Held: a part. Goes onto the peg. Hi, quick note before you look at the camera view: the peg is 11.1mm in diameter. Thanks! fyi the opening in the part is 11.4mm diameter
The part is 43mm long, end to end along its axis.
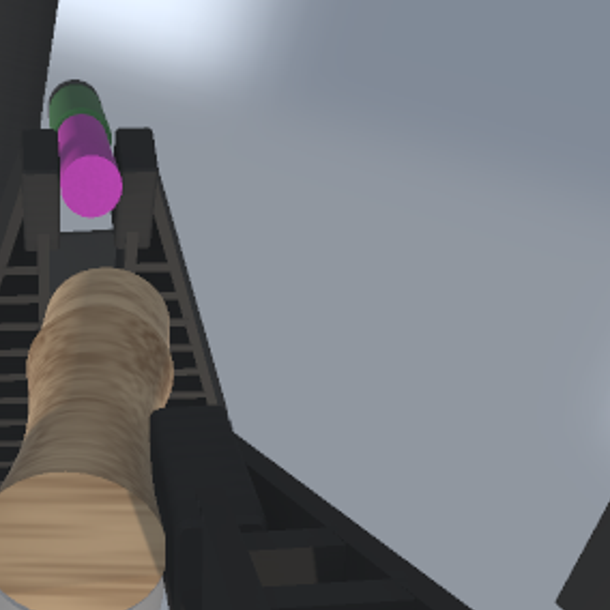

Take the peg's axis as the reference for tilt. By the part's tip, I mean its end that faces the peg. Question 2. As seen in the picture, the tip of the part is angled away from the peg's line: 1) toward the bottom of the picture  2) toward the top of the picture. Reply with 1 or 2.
2

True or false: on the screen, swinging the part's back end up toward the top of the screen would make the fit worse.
False

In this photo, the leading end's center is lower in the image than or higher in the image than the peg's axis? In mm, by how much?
2.2 mm lower

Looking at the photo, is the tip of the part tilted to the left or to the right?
To the right.

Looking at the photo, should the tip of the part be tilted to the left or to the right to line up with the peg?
To the left.
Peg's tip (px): (91, 187)
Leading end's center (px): (107, 324)
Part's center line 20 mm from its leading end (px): (93, 409)
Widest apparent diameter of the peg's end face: 62 px
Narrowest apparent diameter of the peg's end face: 61 px
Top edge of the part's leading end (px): (107, 266)
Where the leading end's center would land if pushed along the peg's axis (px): (84, 199)
